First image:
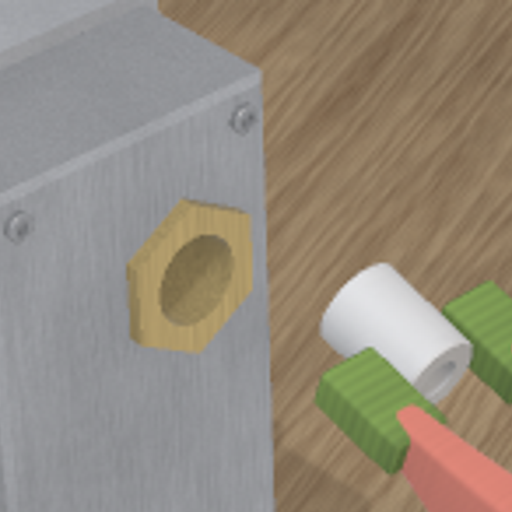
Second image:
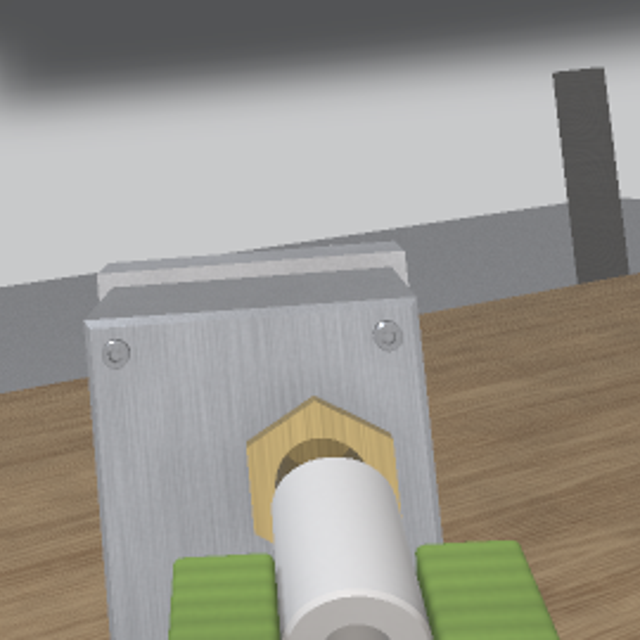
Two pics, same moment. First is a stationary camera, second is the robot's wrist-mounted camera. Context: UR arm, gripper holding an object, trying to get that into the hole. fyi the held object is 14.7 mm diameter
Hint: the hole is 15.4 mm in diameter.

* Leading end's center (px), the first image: (356, 301)
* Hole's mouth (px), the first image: (196, 280)
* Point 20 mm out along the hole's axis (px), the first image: (285, 333)
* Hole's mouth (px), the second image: (323, 486)
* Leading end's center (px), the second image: (334, 509)
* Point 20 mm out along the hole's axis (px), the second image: (334, 553)
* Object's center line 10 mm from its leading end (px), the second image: (346, 582)
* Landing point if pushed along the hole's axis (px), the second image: (315, 402)
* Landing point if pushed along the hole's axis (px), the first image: (193, 206)
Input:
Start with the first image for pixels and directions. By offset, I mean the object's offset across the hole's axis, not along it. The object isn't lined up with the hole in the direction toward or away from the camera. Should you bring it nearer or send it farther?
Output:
Farther
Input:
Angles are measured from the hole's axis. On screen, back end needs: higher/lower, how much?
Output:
Higher, 13°
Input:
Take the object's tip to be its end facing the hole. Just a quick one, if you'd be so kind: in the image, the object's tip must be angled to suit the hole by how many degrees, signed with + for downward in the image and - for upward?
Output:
+13°
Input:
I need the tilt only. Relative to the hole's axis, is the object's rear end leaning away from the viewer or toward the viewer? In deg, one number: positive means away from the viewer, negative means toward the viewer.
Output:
14
